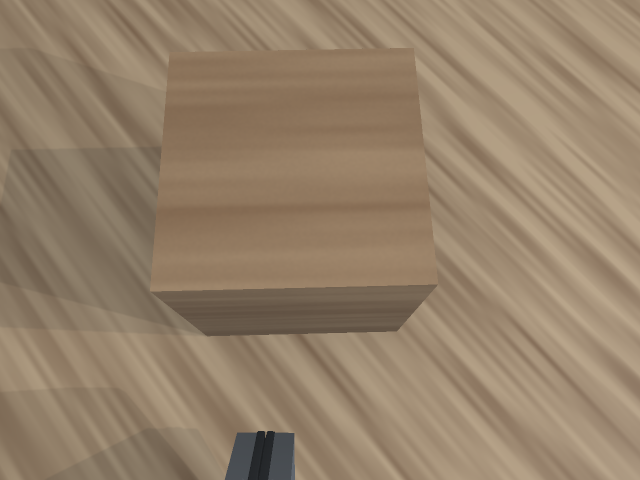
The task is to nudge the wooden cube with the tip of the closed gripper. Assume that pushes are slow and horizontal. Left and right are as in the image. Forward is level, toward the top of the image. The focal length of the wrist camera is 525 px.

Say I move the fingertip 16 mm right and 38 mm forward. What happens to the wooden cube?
It slides, and turns counterclockwise by about 15° (seen from above).
